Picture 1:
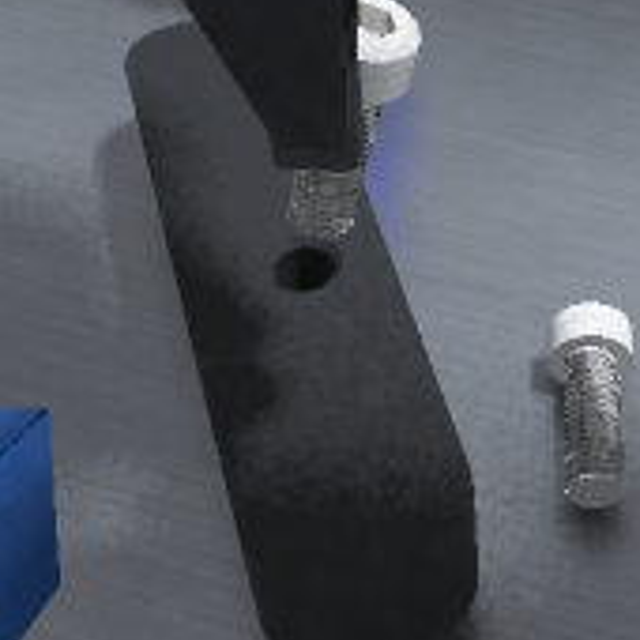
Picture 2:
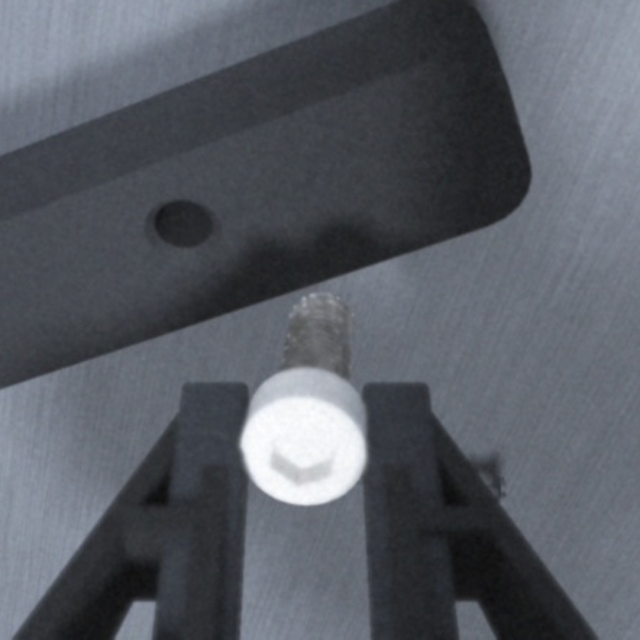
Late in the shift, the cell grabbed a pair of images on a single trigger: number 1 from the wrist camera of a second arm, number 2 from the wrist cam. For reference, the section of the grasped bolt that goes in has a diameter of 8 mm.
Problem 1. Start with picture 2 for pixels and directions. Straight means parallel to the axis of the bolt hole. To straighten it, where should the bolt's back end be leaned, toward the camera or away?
It should be leaned away from the camera.
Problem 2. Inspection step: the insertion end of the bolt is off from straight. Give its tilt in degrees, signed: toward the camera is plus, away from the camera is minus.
-14°
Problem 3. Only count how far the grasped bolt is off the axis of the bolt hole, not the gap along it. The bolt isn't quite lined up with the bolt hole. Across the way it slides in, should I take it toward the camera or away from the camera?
away
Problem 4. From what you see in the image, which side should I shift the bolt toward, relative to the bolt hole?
The left
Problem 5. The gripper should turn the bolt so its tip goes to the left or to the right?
So the tip goes to the left.
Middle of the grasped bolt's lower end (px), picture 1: (319, 217)
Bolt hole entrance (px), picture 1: (302, 262)
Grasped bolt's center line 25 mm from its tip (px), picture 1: (358, 53)
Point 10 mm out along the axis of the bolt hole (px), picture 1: (294, 213)
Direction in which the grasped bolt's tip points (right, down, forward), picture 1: [-0.26, 0.73, 0.63]
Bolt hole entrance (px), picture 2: (182, 230)
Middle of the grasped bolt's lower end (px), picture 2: (322, 320)
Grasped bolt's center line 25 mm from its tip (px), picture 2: (306, 432)
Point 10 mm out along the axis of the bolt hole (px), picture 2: (176, 273)
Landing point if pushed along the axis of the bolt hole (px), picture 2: (319, 179)
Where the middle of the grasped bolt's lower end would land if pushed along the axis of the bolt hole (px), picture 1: (342, 378)
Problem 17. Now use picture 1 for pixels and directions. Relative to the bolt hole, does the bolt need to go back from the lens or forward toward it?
Back from the lens, 22 mm.
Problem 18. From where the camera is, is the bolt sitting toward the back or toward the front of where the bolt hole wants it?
front
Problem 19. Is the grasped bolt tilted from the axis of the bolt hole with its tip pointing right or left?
Left
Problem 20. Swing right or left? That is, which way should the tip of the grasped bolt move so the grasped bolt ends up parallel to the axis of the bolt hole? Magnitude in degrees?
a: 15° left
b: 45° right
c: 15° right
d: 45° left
c
